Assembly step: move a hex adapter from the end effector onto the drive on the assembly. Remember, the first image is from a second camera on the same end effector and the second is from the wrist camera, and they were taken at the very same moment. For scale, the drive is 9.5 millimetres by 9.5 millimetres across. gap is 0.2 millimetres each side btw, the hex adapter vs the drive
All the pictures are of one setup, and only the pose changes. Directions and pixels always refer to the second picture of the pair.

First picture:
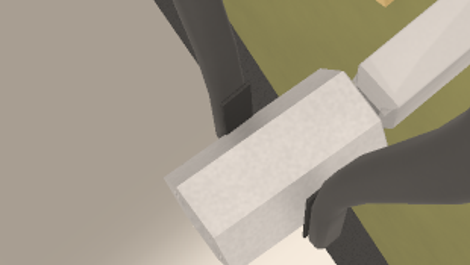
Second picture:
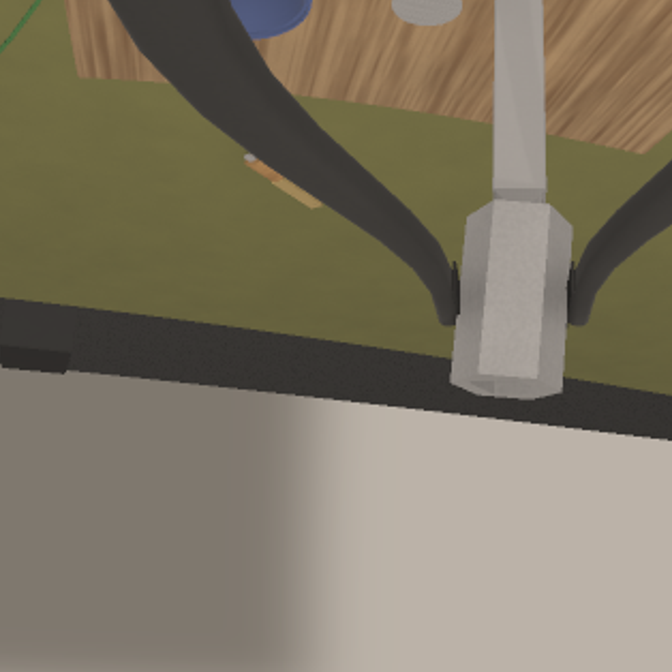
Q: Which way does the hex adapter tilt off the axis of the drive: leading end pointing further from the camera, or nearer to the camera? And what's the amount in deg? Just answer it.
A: 0°

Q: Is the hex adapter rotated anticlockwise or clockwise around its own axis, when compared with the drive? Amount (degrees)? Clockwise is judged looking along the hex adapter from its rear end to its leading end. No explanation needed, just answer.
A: anticlockwise, 28°

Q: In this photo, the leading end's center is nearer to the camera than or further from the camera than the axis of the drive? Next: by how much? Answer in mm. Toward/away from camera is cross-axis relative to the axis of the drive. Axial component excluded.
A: 0.0 mm

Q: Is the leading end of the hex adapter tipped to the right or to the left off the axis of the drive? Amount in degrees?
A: right, 4°
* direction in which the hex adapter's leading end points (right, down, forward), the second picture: [0.08, -0.99, 0.13]

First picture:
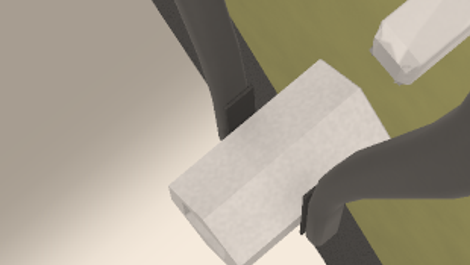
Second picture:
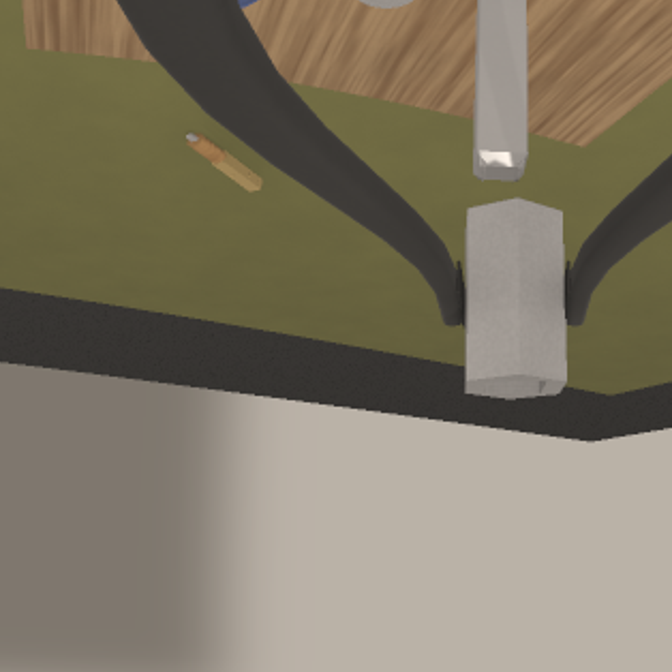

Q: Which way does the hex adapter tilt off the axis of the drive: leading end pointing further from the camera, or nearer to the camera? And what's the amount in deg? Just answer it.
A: 0°

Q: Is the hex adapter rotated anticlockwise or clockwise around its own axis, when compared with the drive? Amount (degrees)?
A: anticlockwise, 1°

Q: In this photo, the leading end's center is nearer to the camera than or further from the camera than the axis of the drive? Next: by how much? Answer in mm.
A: nearer, 0.5 mm

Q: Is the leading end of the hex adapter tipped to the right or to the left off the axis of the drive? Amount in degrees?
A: left, 1°
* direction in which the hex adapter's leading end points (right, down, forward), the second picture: [-0.01, -0.99, 0.14]

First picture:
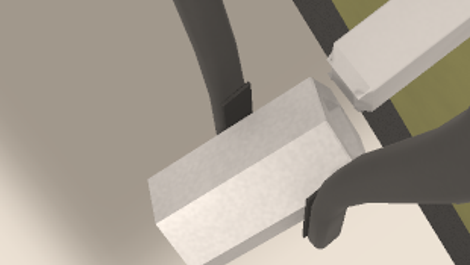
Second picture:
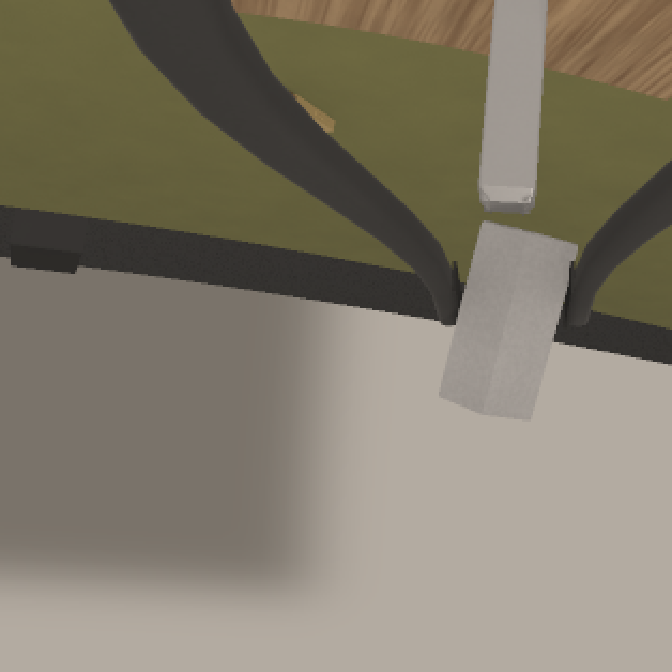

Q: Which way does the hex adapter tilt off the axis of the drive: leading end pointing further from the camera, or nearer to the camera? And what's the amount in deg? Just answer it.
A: nearer, 19°

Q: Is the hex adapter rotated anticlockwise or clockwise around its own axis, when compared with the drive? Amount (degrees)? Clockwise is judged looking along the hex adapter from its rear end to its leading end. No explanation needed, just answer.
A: 0°

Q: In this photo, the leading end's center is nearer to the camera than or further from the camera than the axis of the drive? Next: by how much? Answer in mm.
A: further, 3.2 mm

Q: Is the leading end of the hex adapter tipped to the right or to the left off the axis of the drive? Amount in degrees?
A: right, 11°
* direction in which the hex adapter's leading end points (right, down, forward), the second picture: [0.25, -0.93, -0.28]

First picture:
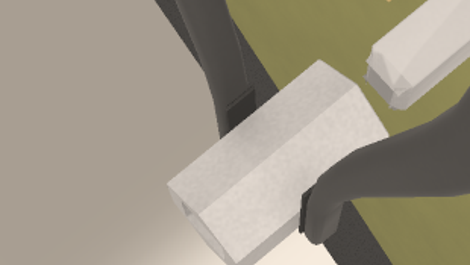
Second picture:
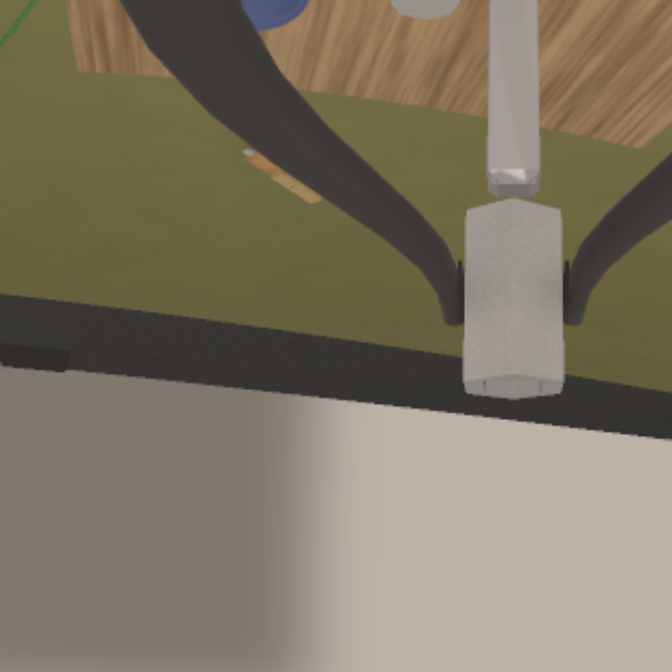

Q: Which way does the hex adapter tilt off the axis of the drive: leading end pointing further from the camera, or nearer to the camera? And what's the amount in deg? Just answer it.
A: 0°

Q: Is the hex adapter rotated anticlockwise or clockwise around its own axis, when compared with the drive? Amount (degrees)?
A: 0°

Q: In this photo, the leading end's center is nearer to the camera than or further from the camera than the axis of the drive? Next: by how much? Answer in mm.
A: 0.0 mm

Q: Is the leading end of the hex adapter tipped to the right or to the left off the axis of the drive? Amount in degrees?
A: 0°
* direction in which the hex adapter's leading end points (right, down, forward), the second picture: [0.00, -0.99, 0.14]

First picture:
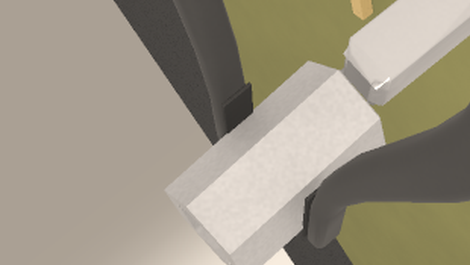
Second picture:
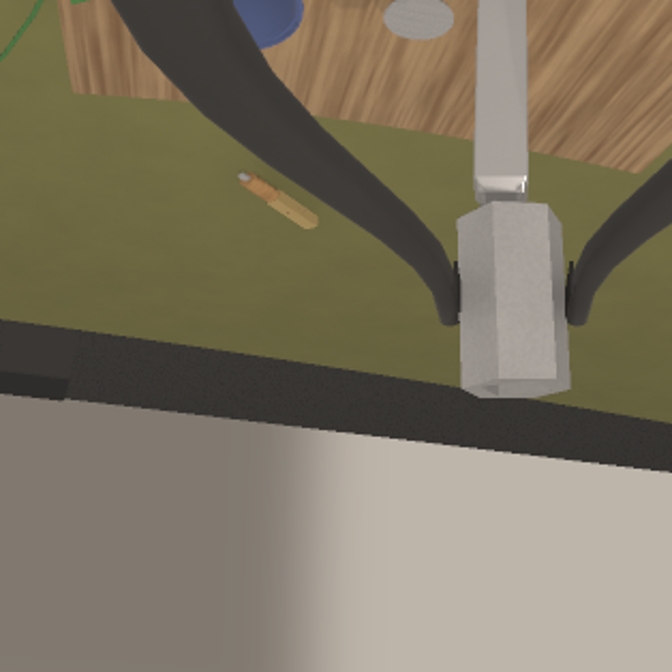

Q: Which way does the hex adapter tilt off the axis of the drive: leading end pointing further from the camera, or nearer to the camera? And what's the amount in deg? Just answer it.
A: nearer, 4°

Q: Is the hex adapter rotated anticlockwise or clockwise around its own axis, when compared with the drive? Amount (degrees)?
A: anticlockwise, 18°

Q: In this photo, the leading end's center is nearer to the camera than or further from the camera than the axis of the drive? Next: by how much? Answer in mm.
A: further, 3.0 mm

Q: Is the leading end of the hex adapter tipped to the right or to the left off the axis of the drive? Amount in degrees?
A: left, 2°
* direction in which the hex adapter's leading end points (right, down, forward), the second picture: [-0.04, -0.99, 0.11]

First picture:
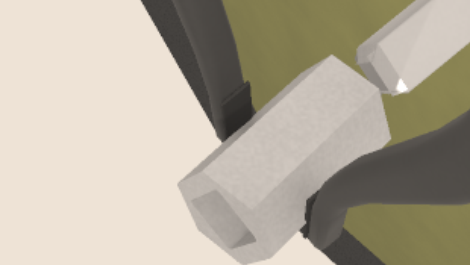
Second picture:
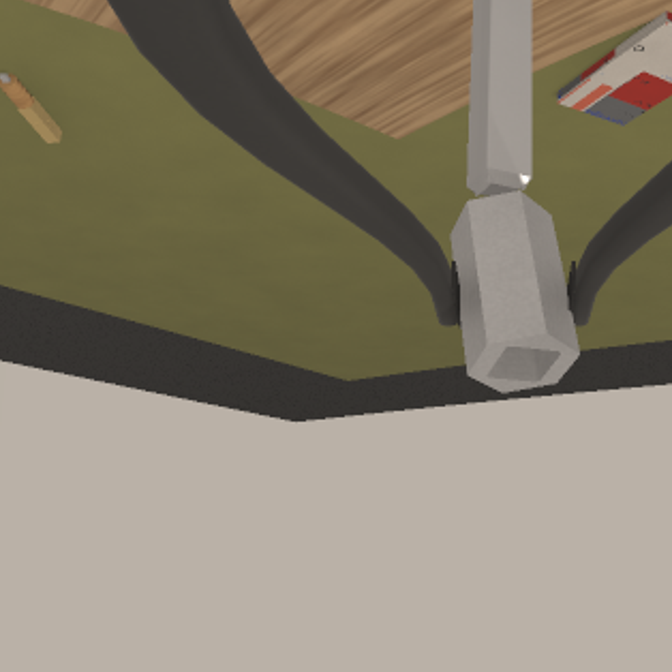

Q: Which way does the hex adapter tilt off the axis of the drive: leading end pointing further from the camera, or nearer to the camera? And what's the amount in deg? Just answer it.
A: further, 18°

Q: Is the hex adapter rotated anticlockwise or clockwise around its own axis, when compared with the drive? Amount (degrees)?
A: anticlockwise, 4°

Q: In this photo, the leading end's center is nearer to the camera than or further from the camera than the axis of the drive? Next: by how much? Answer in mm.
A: further, 1.3 mm

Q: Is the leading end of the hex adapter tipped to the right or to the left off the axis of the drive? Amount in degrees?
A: left, 8°
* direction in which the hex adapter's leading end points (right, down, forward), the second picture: [-0.13, -0.90, 0.41]
